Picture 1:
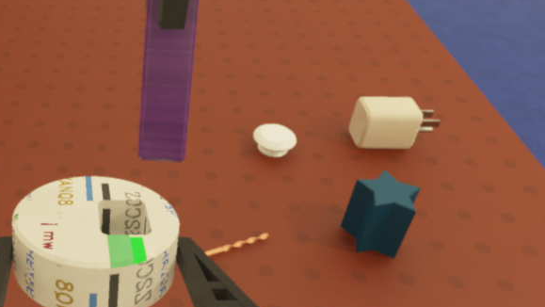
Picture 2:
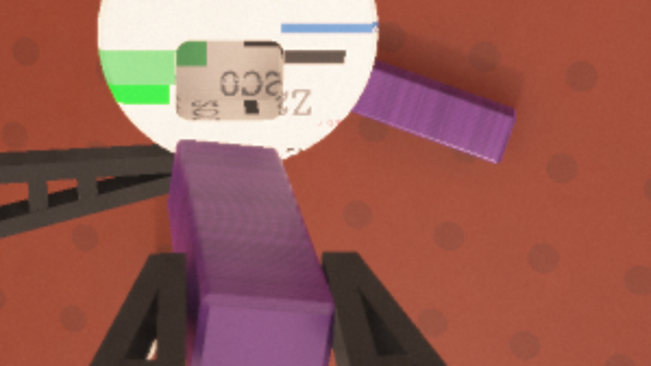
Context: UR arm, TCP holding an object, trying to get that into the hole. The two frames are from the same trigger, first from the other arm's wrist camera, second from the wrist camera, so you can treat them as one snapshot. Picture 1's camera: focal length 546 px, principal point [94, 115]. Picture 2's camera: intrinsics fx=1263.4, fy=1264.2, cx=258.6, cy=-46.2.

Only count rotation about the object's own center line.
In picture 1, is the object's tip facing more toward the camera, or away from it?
away
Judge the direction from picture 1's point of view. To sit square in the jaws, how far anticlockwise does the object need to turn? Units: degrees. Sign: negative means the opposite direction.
7
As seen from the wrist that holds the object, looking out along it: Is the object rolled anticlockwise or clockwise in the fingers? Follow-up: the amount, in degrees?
clockwise, 7°
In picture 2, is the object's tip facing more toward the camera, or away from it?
away
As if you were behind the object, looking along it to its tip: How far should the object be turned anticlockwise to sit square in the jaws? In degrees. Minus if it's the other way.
7
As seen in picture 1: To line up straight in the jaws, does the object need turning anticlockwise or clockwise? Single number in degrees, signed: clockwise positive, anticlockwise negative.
-7
